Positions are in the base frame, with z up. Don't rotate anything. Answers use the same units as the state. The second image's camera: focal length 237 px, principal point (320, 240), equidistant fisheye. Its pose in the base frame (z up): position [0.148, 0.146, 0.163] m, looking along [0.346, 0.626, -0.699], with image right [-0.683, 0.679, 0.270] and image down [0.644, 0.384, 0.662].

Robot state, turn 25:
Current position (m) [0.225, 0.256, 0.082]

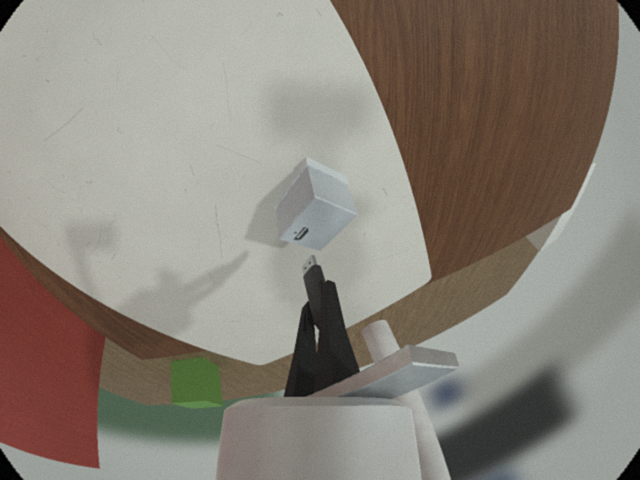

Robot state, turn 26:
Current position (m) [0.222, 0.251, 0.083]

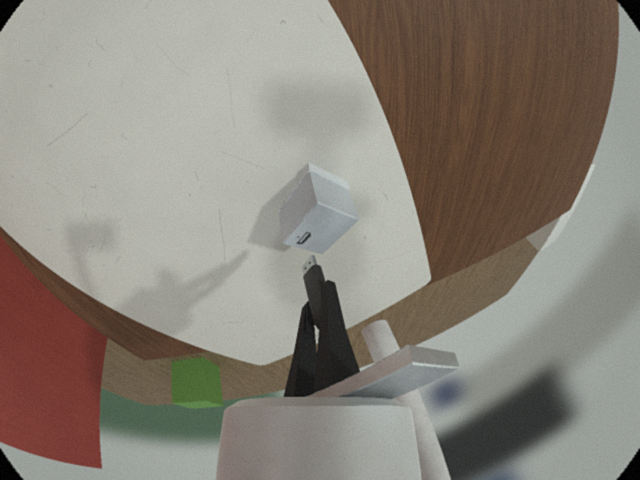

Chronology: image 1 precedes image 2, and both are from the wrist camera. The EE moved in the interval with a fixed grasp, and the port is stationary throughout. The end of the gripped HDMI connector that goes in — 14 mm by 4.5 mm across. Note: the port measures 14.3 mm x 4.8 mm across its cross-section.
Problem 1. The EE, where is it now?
[0.222, 0.251, 0.083]
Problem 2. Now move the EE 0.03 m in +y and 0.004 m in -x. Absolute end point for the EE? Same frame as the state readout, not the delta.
[0.218, 0.281, 0.083]
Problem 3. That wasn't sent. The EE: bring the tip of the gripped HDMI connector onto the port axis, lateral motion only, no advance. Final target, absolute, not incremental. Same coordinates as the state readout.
[0.222, 0.250, 0.083]
